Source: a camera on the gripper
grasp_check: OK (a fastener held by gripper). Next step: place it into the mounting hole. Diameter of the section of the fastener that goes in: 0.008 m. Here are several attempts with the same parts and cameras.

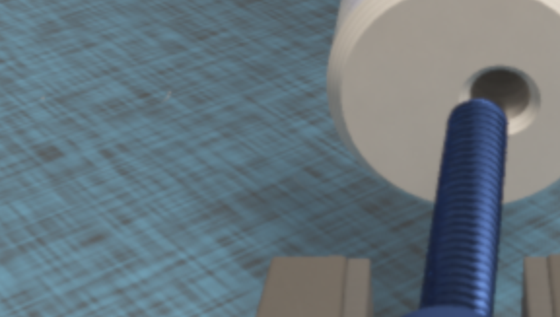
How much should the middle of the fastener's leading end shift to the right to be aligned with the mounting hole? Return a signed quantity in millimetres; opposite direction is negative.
2.8
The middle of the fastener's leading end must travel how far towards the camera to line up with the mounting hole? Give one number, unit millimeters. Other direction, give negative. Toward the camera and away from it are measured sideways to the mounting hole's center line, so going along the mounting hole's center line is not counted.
-3.2
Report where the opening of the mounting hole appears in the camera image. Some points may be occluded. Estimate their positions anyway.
[499, 101]

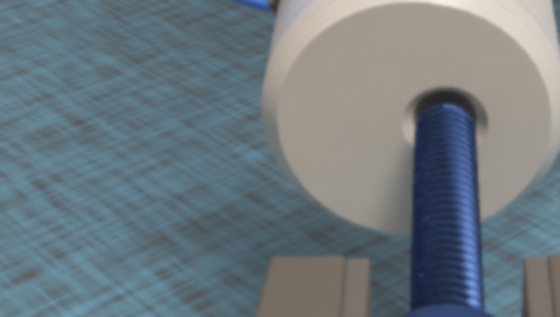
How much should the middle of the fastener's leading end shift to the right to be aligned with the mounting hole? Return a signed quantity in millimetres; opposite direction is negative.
0.0
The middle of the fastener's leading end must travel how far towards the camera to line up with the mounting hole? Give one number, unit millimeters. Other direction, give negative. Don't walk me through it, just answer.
0.1
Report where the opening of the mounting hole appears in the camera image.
[445, 124]

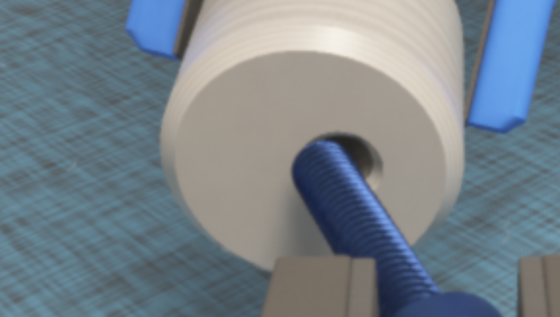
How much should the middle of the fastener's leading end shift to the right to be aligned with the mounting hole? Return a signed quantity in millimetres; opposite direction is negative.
2.6
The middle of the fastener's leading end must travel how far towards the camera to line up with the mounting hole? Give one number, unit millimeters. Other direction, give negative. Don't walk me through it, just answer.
-0.6
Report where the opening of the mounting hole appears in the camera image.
[340, 168]
